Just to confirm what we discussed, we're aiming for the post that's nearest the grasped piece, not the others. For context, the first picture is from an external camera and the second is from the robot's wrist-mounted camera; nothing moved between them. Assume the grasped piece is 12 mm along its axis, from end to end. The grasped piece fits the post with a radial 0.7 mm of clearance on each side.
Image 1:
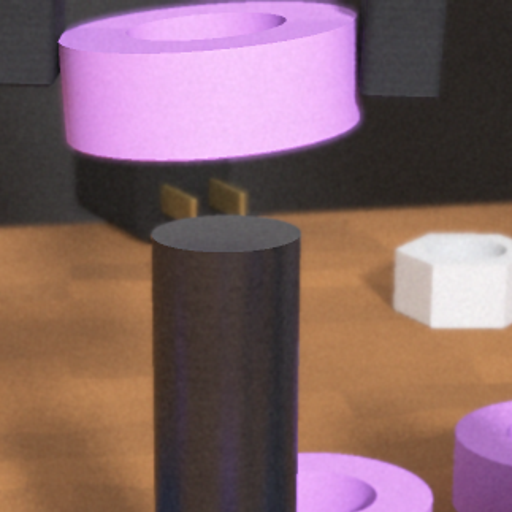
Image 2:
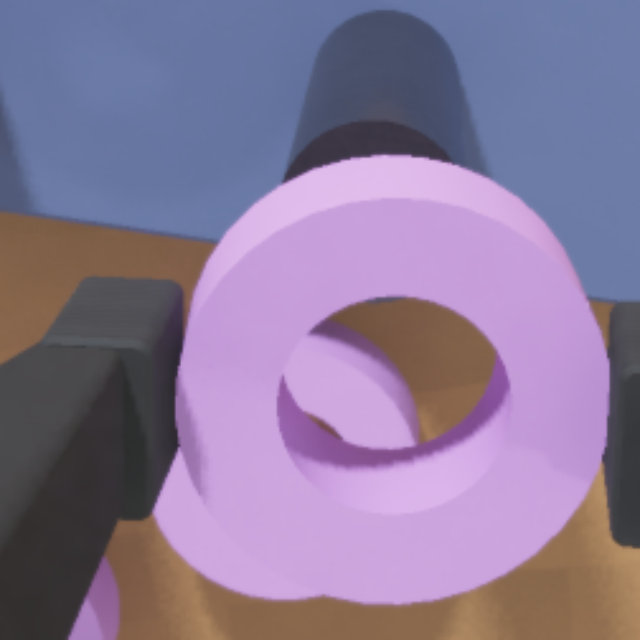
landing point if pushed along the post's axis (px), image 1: (212, 214)
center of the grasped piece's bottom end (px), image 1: (212, 128)
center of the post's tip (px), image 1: (225, 232)
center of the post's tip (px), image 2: (373, 212)
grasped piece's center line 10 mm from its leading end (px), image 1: (207, 45)
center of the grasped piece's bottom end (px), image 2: (388, 348)
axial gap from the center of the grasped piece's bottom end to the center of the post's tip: 0.011 m
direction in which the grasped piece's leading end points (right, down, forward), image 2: [-0.04, -0.24, 0.97]
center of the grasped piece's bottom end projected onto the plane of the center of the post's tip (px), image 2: (390, 305)
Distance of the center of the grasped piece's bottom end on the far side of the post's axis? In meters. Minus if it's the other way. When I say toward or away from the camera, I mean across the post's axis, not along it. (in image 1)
0.009
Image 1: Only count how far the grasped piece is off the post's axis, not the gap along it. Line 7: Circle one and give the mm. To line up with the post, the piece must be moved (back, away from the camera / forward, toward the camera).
Forward, toward the camera, 9 mm
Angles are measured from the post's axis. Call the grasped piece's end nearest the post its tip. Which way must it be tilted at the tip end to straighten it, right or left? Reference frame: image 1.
left
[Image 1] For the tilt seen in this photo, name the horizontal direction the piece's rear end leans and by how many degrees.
Left, 3°
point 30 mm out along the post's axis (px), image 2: (361, 334)
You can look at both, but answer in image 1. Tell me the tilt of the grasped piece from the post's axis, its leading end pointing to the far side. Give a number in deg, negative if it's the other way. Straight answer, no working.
0
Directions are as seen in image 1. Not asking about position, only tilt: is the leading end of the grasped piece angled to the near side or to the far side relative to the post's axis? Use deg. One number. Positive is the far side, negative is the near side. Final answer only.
0
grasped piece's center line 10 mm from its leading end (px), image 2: (393, 395)
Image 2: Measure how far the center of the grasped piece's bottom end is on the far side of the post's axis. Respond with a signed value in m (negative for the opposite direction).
0.009
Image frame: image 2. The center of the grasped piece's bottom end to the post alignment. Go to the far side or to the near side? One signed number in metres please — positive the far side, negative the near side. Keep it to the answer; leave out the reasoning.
-0.009
